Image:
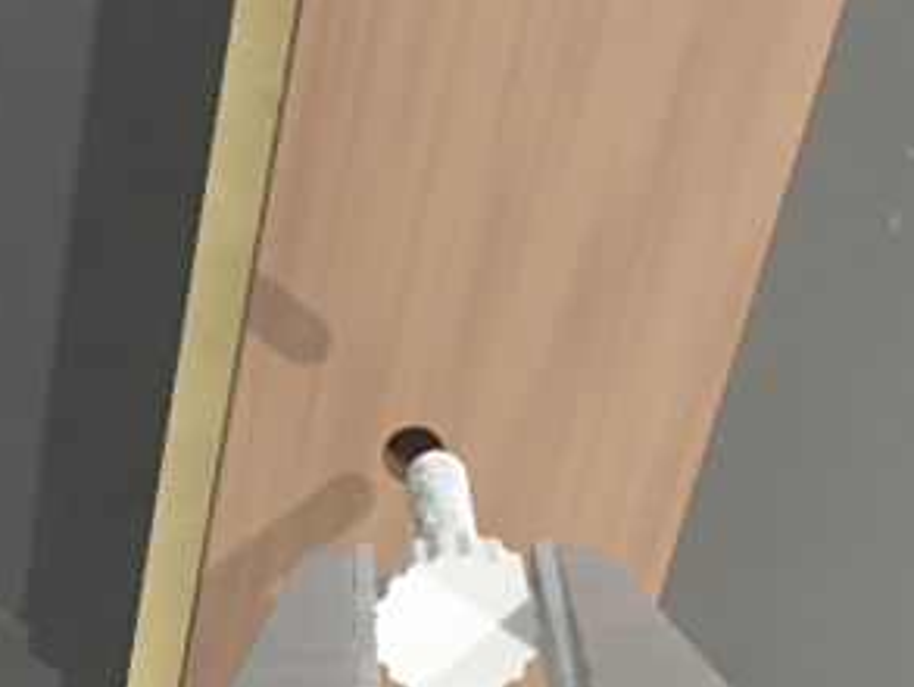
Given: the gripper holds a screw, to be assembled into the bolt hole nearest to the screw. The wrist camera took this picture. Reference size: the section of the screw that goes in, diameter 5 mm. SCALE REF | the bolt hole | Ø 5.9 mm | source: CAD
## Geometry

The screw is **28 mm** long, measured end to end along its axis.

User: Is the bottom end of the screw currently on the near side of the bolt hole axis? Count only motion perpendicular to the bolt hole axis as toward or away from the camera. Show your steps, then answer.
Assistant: Leading end at (436, 476), bolt hole at (413, 455)
Gap along the axis ≈ 9.4 mm
Pushed straight in, it lands at (429, 436)
Its miss has a component of 17.2 px to the near side
Scale that way ≈ 10.05 px/mm
Offset = 17.2 / 10.05 = 1.7 mm
Final answer: yes
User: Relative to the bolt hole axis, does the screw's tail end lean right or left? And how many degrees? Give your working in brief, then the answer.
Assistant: Leading end at (436, 476)
20 mm back along its center line: (450, 580)
If it were straight, that would be at (452, 581)
The difference has a component of 2.2 px left
At about 13.31 px/mm, that's 2.2 / 13.31 = 0.2 mm
Its tail end leans asin(0.2 / 20) = 1° that way, so its leading end points right
Final answer: left, 1°
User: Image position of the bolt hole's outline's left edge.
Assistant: (382, 460)
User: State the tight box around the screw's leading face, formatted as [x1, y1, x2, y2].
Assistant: [408, 450, 464, 501]
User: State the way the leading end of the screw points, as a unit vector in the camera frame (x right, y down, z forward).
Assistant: [0.00, -0.42, 0.91]
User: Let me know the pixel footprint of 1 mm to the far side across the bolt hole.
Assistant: 10.0
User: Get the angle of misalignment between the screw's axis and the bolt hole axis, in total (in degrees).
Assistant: 1°
